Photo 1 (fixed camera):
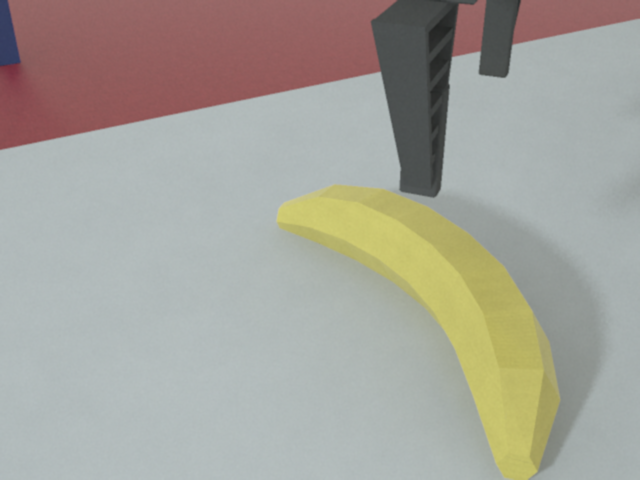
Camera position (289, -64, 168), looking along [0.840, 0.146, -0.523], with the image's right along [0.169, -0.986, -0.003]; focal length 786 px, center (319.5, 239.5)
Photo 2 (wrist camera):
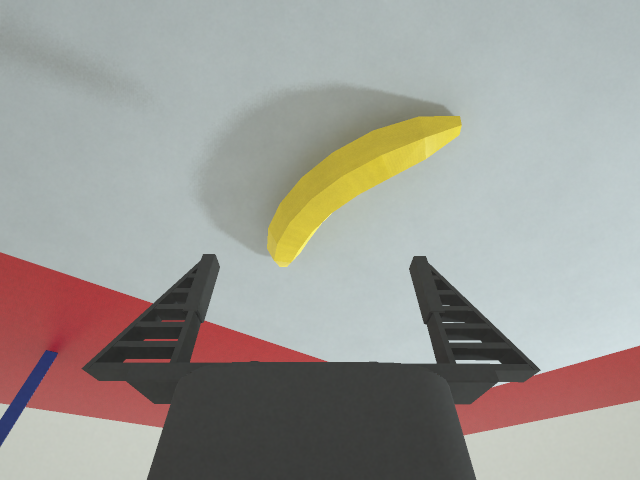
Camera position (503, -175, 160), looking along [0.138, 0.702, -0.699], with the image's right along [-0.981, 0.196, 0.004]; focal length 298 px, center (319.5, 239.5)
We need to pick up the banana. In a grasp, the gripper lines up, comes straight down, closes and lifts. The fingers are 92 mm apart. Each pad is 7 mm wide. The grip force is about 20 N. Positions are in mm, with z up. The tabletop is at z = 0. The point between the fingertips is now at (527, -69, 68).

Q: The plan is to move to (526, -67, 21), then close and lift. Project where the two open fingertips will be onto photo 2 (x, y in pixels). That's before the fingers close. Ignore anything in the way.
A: (239, 200) and (395, 202)

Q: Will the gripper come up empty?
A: Yes
